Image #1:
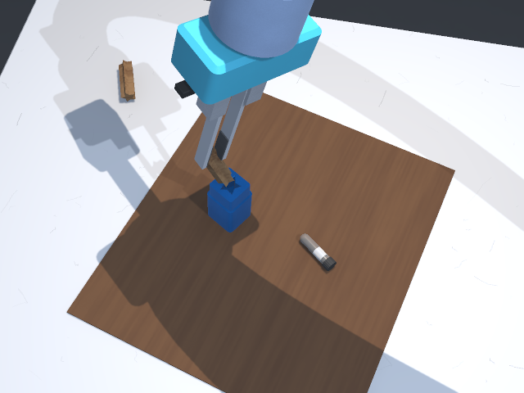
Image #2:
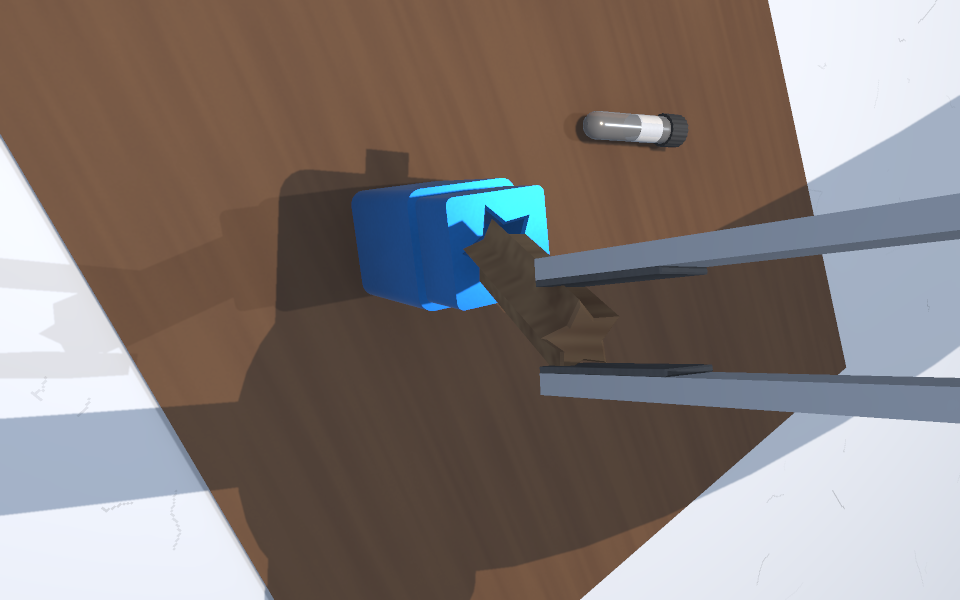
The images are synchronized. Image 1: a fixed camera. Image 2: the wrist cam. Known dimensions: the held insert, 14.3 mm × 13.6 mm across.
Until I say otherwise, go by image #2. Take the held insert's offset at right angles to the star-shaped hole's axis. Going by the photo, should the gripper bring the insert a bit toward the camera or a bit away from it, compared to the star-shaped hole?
A bit away from the camera, 3.8 mm.

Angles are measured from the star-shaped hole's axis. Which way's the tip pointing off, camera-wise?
Away from the camera.

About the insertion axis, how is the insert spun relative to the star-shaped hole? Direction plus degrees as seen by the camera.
CW 11°

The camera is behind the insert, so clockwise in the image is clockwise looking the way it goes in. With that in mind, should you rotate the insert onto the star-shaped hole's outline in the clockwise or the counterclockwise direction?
Rotate it in the counterclockwise direction.

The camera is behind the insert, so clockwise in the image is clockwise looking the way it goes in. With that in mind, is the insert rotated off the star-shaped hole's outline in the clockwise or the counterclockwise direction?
It's rotated off in the clockwise direction.

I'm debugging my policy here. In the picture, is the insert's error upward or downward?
Downward

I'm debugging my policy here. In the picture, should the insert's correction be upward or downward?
Upward

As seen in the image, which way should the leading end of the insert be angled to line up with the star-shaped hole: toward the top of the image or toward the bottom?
bottom
